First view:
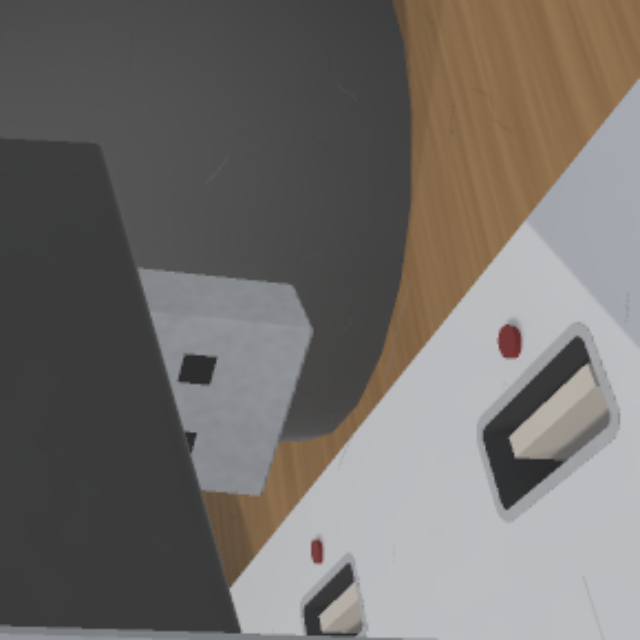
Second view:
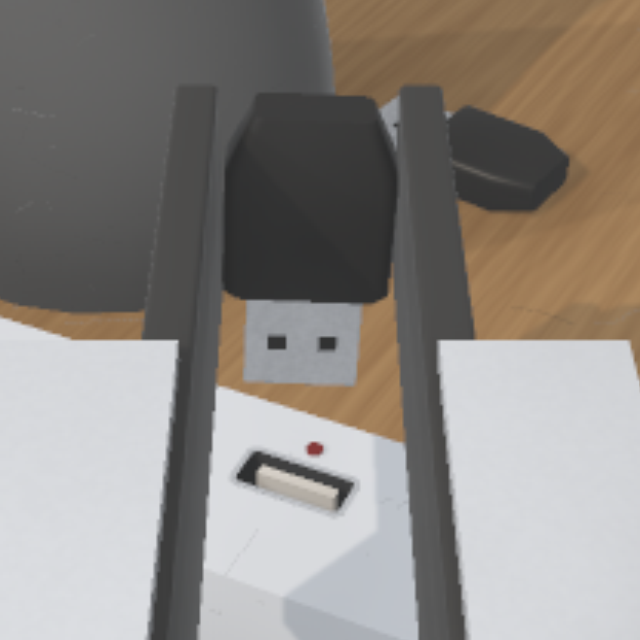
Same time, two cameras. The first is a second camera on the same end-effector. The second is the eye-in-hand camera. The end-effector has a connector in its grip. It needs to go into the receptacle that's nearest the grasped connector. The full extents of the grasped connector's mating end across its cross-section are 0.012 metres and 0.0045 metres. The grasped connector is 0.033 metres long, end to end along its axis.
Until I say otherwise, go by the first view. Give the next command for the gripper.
Swing the connector's tail end 3 deg toward the bottom of the picture, pivoting on its tip. Roll it 25 deg clockwise, as seen from its tail end. Shift the connector 1.3 mm toward the bottom of the picture and 0.7 mm to the near side. Then guide it straight in.
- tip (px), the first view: x=278, y=391
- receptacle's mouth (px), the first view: x=540, y=426
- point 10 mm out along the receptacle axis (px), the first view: x=368, y=418
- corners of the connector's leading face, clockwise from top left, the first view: x=294, y=282, x=316, y=329, x=263, y=498, x=246, y=445
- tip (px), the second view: x=299, y=372
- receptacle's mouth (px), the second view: x=294, y=481
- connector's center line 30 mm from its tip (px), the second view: x=314, y=131
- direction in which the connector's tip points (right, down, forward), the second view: [-0.05, 0.84, 0.55]
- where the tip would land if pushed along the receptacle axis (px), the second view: x=299, y=472
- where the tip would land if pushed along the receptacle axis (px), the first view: x=532, y=403
